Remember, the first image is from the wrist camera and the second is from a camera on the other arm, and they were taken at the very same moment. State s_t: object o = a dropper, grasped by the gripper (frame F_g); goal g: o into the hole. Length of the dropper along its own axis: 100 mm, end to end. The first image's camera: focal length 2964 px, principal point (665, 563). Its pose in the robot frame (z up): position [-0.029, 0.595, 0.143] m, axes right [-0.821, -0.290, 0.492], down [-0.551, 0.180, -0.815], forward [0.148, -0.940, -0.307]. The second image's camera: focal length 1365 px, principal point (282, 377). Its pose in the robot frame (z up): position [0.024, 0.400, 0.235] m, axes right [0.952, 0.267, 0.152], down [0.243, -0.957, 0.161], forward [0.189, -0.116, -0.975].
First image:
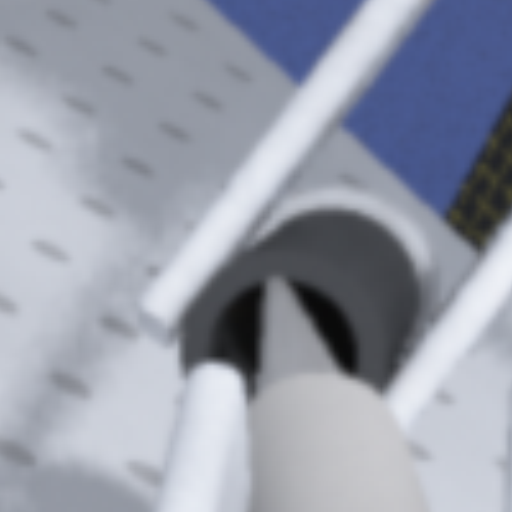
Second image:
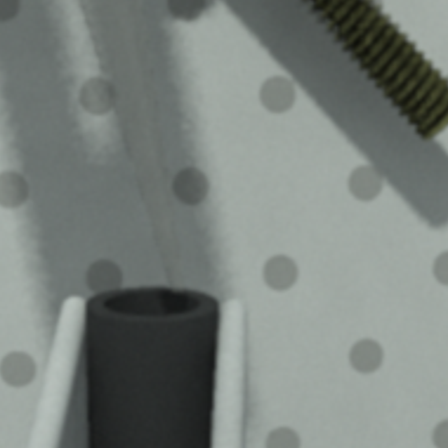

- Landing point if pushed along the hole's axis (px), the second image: (178, 313)
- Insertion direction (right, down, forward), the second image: [-0.02, 0.95, 0.31]
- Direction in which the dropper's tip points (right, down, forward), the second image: [0.20, 0.94, 0.29]
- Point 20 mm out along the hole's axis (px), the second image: (150, 135)
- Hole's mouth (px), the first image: (283, 354)
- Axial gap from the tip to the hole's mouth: 2.8 mm
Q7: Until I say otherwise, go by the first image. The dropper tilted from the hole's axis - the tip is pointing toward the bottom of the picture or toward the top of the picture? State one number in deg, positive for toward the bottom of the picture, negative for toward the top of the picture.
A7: -8.8
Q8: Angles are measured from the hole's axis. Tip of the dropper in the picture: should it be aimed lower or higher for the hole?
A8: lower
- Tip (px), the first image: (276, 287)
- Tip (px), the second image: (178, 290)
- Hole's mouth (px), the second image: (152, 303)
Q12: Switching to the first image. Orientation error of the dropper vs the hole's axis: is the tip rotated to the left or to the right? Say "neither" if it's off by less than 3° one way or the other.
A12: Left
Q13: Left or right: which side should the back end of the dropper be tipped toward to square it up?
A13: Left
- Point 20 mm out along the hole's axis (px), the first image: (253, 389)
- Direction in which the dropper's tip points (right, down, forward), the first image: [-0.18, -0.34, 0.92]
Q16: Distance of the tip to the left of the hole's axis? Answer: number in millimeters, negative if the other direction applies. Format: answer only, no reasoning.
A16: 0.1
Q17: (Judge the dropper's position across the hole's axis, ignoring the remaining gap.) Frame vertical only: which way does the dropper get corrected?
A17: Toward the bottom
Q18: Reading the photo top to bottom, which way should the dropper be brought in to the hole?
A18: Toward the bottom
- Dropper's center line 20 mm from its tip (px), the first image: (293, 359)
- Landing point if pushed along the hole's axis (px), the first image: (280, 283)
